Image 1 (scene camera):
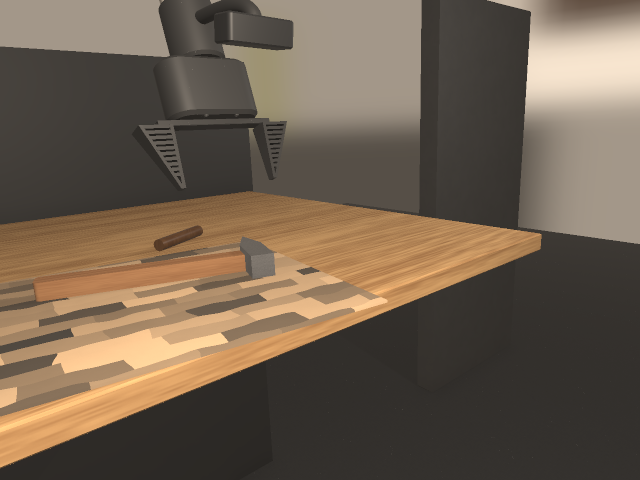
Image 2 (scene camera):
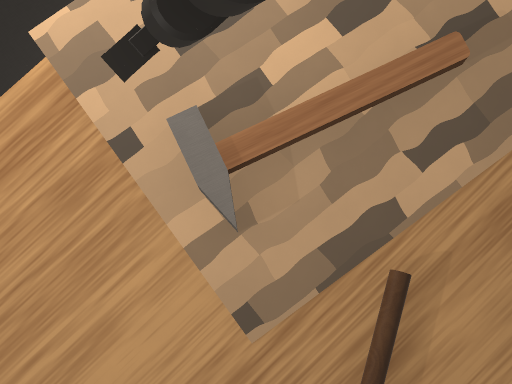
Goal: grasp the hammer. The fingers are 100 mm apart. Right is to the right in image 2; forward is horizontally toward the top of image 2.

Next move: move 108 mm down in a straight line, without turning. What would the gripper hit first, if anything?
Nothing
